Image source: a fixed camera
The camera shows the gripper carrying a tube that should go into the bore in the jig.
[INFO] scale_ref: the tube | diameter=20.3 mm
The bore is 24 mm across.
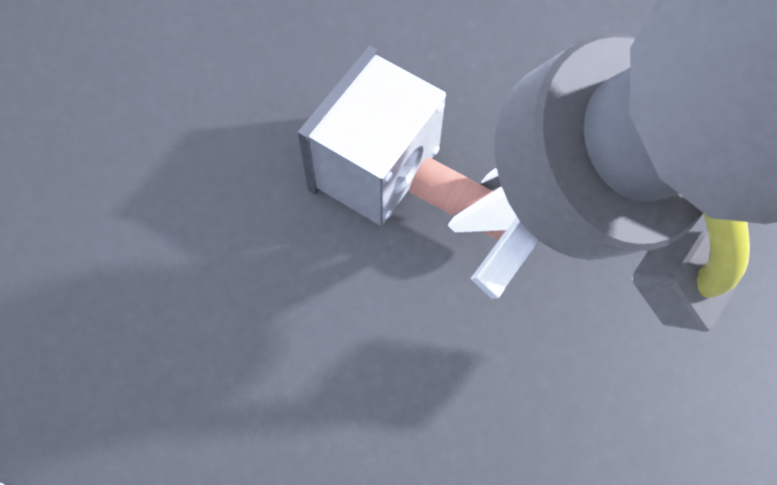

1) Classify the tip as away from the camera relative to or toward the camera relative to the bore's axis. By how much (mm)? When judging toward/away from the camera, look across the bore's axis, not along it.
0 mm
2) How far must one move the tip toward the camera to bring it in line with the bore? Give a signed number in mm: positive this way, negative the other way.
0
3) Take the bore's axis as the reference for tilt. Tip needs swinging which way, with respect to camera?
Away from the camera.
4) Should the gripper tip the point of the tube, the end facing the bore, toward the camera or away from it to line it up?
Away from it
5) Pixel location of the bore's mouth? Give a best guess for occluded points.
[408, 169]
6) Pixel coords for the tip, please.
[419, 174]
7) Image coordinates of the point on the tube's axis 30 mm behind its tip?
[470, 202]
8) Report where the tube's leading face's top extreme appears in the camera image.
[428, 157]
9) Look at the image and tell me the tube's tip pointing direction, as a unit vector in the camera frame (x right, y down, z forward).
[-0.86, -0.48, 0.18]
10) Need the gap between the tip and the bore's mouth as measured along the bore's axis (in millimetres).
6 mm
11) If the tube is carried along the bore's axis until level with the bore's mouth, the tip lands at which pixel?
[409, 169]
